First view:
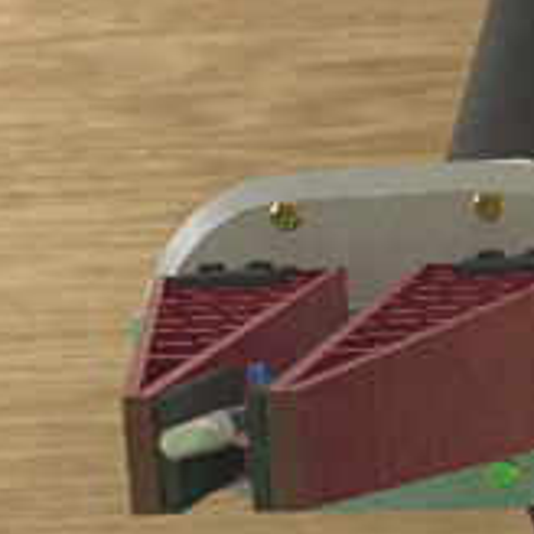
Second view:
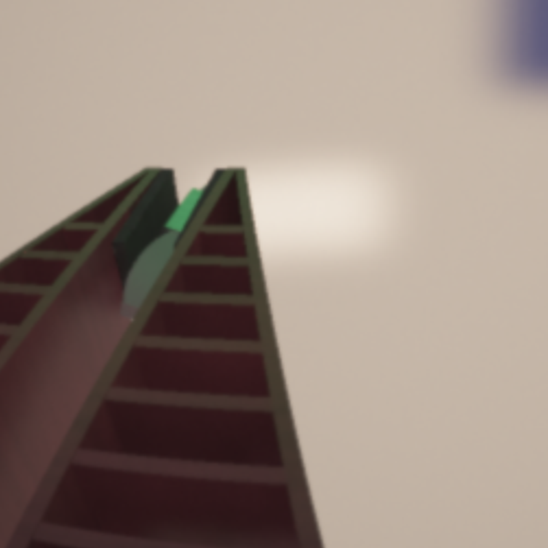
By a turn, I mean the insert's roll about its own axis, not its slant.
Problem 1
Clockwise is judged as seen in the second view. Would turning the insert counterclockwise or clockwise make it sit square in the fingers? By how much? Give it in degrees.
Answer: 19 degrees counterclockwise
